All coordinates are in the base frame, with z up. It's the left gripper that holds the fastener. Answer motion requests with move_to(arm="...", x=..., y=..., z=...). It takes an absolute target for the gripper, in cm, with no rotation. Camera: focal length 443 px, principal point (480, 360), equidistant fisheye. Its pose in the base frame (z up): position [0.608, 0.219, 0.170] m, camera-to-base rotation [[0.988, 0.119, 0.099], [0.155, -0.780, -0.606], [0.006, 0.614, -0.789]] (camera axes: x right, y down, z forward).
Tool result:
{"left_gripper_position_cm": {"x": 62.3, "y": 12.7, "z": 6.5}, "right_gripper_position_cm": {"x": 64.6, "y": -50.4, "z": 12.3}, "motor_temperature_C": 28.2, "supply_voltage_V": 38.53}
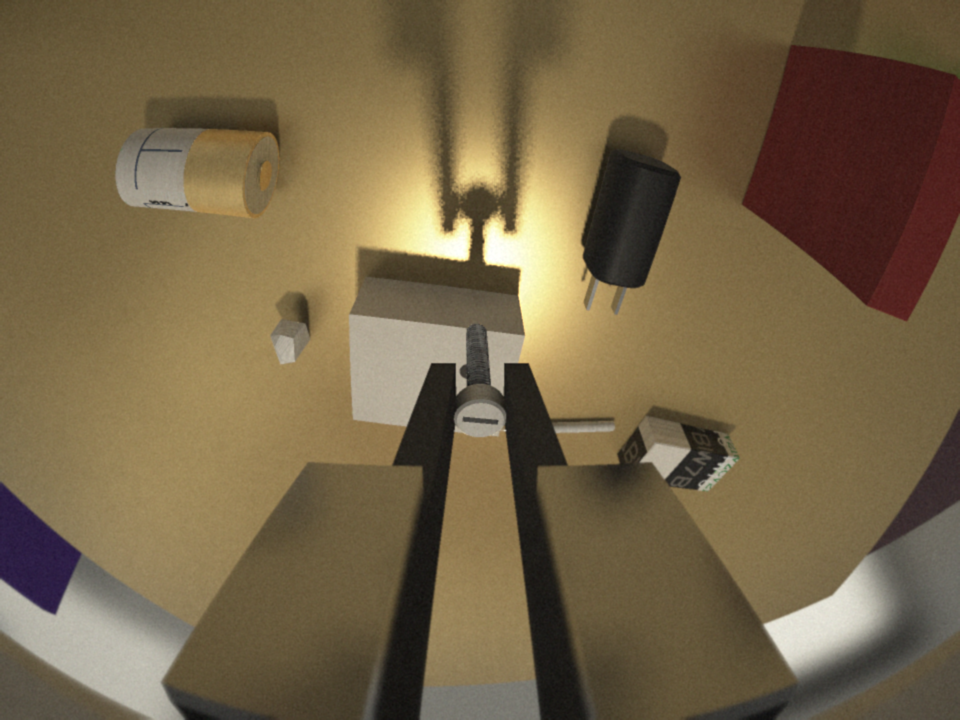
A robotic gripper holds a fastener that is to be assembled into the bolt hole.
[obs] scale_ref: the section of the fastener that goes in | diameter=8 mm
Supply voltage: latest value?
38.53 V
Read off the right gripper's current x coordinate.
64.6 cm
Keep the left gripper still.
move_to(arm="left", x=62.3, y=12.7, z=6.5)
